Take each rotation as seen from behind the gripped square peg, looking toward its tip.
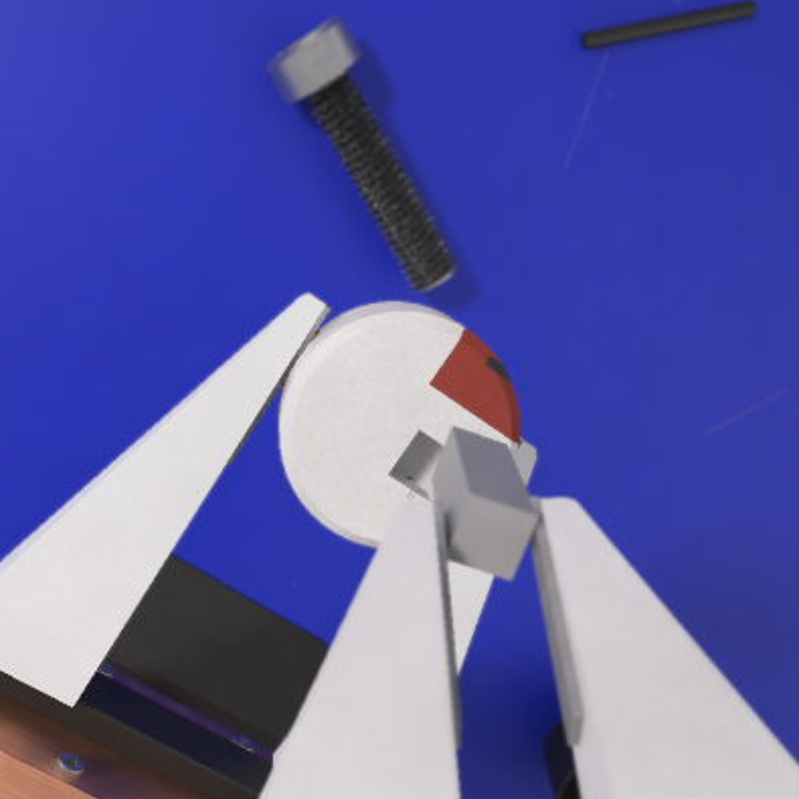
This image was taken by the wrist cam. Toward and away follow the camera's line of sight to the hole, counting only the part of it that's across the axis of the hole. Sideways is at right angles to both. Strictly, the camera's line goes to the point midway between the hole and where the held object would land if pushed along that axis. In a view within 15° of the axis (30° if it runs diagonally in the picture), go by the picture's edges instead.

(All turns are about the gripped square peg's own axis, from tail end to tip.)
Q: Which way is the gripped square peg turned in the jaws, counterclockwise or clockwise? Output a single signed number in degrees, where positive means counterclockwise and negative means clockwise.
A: -21
